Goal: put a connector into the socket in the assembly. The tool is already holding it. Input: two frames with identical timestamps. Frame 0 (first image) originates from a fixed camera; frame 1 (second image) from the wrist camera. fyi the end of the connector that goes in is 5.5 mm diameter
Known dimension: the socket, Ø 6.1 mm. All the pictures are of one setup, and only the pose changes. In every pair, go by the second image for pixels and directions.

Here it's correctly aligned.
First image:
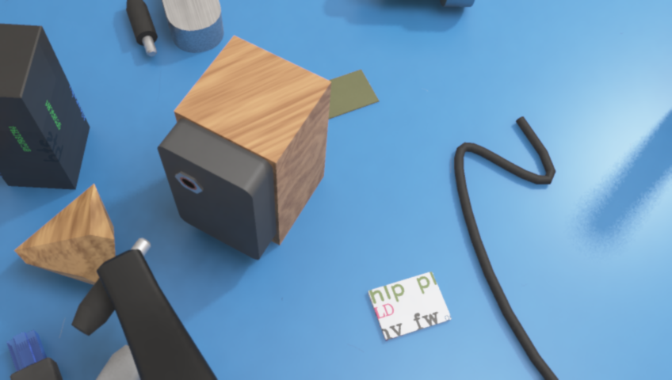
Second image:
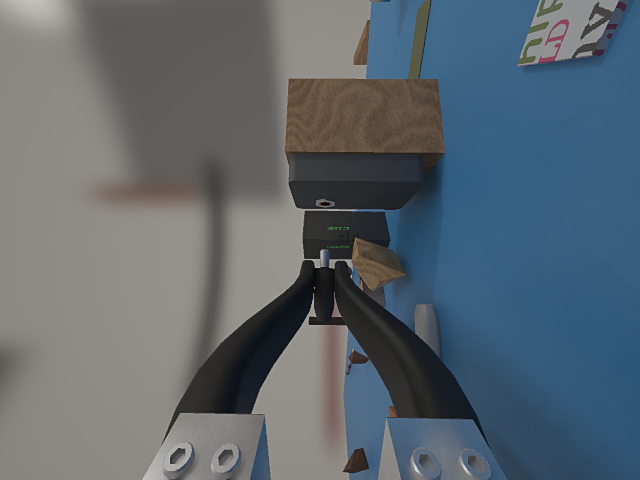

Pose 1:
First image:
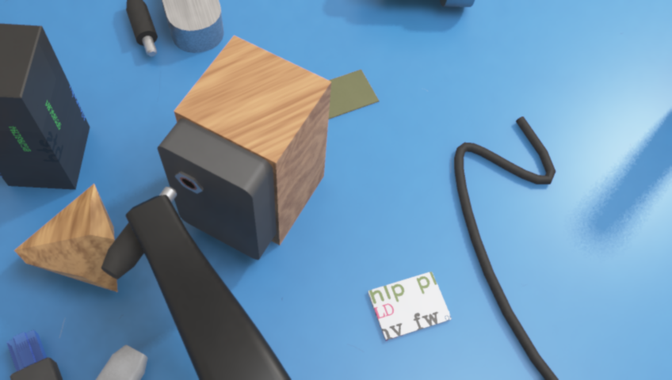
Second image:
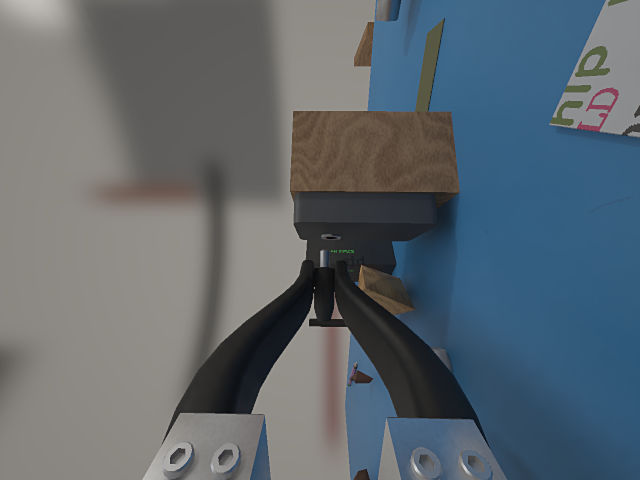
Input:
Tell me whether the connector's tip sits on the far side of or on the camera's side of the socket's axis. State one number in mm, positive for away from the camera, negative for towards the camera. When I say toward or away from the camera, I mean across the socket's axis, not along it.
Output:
2
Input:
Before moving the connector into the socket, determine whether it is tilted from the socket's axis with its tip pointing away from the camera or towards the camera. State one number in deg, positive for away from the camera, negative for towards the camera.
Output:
0
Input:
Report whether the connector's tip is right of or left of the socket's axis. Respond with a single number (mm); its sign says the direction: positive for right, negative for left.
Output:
-4
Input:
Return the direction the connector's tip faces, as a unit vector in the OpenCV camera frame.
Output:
[0.02, -0.98, 0.20]

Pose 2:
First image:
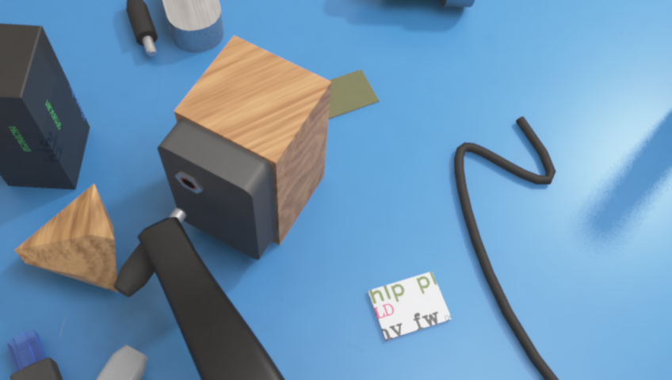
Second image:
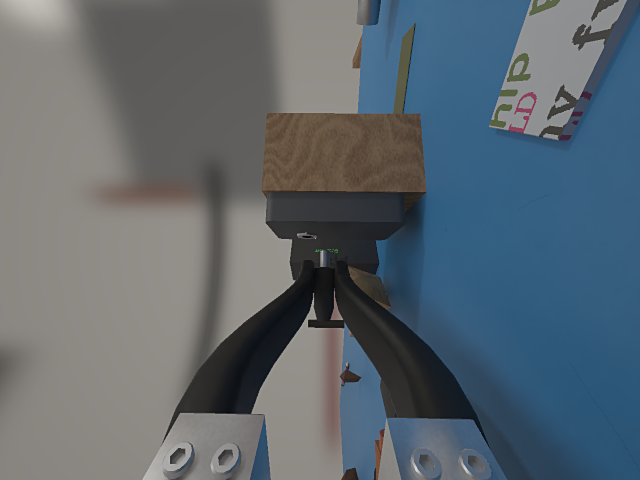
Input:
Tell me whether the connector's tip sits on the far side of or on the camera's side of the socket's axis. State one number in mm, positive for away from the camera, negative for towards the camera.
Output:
-1
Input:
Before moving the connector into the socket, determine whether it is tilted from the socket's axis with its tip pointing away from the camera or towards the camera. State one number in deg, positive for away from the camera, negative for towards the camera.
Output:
0
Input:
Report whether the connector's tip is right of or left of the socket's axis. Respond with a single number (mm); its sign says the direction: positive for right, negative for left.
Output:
11
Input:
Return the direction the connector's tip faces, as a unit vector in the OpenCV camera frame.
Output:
[0.02, -0.98, 0.20]

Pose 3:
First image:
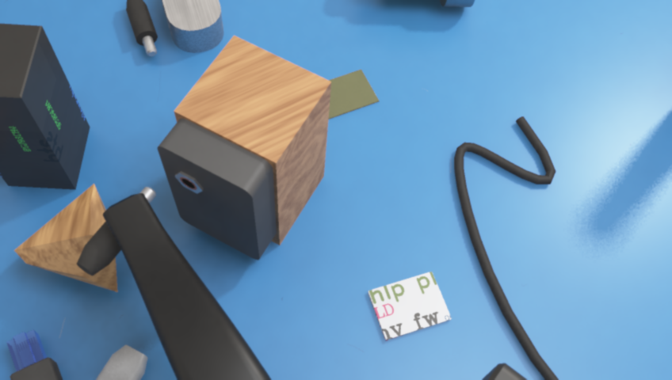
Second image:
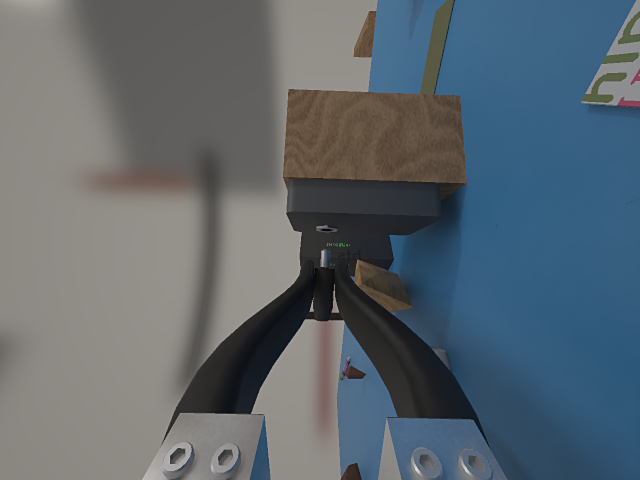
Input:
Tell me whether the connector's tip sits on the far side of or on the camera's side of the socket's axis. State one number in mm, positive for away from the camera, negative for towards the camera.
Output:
11
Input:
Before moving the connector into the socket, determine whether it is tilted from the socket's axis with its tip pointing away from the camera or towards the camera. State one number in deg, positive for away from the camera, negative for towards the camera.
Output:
-2
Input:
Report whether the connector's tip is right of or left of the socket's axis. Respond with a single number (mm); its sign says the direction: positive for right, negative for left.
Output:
0
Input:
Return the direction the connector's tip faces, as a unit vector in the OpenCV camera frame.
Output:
[0.06, -0.99, 0.14]
